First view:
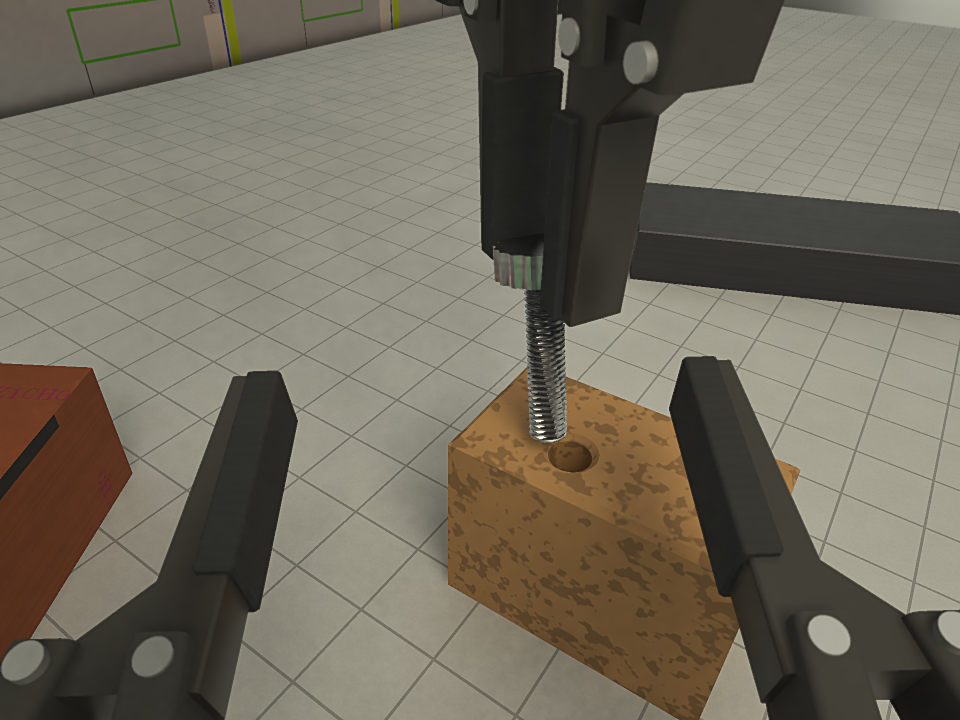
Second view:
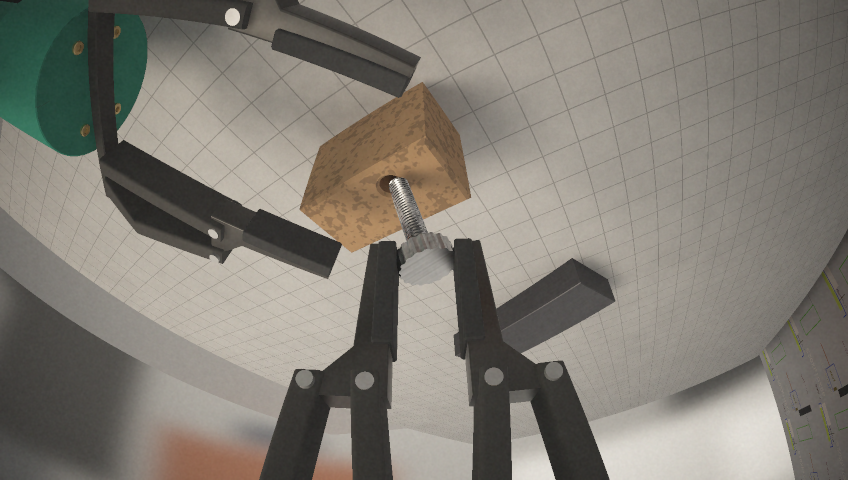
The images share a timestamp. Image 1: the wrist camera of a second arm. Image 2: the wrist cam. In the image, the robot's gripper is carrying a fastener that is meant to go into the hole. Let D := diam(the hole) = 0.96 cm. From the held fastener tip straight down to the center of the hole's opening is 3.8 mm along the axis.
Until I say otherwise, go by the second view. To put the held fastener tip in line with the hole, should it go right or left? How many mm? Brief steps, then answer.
Tip at (398, 184), hole at (391, 186)
Gap along the axis ≈ 3.8 mm
Pushed straight in, it lands at (398, 178)
Its miss has a component of 7.0 px right
Scale that way ≈ 2.5 px/mm
Offset = 7.0 / 2.5 = 2.8 mm
Answer: Left, 2.8 mm

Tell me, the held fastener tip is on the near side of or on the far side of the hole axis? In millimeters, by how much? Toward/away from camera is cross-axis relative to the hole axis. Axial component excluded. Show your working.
The second view: tip at (398, 184), hole at (391, 186)
The first view: tip at (548, 434), hole at (570, 451)
Let g be the gap along the axis, d the offset away from the second view's camera, and s the offset to the right in the second view
s ≈ 2.8 mm
In the second view it looks -0.9 mm out along the axis: 0.65 g + 0.76 d - 0.01 s = -0.9
In the first view it looks -5.2 mm across the axis (right is positive): 0.86 d - 0.52 s = -5.2
Solving: g = 3.7 mm, d = -4.4 mm
Answer: Near side, 4.4 mm
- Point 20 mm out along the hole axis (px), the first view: (581, 378)
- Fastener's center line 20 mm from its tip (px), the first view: (545, 347)
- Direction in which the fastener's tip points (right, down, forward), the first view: [0.06, 0.92, 0.38]
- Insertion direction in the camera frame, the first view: [-0.03, 0.81, 0.59]
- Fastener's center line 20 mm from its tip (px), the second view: (411, 220)
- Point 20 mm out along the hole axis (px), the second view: (388, 222)
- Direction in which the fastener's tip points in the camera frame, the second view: [-0.28, -0.73, 0.62]
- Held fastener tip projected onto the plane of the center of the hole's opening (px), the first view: (546, 447)
